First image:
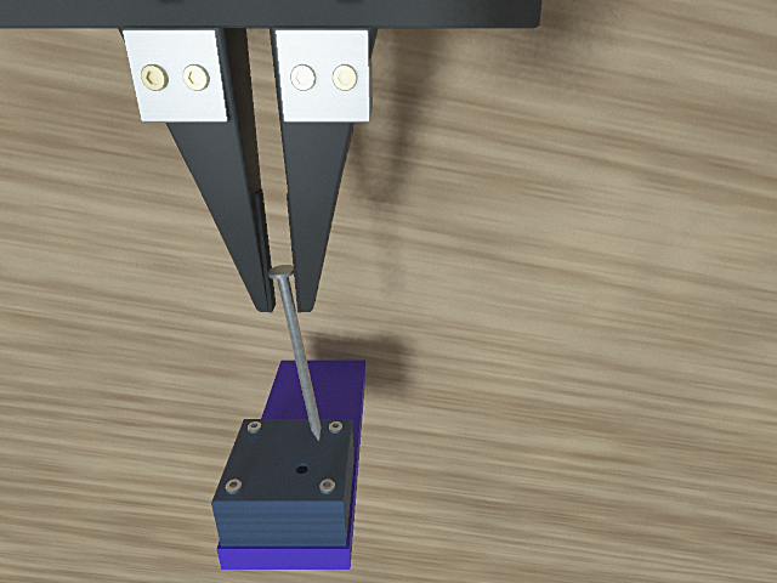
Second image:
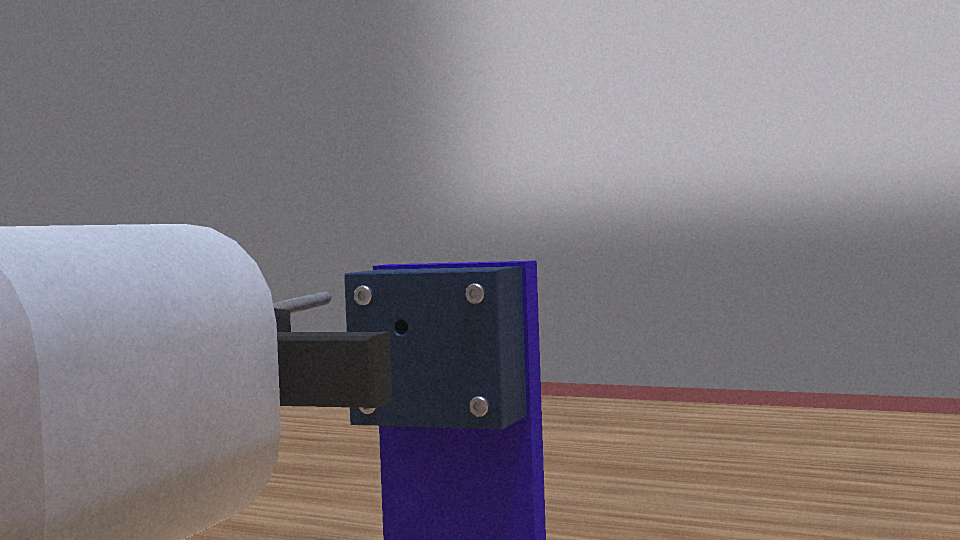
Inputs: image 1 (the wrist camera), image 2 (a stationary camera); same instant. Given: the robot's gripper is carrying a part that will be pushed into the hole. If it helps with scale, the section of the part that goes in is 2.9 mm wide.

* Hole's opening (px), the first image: (301, 468)
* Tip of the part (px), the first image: (318, 439)
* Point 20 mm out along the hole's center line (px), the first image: (296, 420)
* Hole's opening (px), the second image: (400, 327)
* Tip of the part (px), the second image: (331, 296)
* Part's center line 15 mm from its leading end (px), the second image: (307, 302)
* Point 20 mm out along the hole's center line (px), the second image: (366, 335)
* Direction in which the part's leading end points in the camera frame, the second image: [0.23, -0.06, 0.97]
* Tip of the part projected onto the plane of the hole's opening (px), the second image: (369, 290)
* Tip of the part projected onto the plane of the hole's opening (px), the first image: (322, 490)
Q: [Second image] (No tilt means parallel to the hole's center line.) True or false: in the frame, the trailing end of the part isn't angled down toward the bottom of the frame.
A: False
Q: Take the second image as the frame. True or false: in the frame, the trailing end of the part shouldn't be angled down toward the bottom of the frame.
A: True
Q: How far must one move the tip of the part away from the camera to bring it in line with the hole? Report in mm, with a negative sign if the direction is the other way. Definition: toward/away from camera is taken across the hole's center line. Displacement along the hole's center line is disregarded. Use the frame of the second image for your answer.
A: -6.4
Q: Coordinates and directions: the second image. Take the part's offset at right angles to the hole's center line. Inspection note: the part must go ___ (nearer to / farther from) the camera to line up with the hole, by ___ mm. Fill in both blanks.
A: Nearer to, 6.4 mm
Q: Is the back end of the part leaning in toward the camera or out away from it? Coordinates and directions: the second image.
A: toward
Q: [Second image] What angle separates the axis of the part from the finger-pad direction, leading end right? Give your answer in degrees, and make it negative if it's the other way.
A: -6
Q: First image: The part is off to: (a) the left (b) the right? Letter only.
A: b
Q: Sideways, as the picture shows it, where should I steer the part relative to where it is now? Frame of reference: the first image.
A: Further left
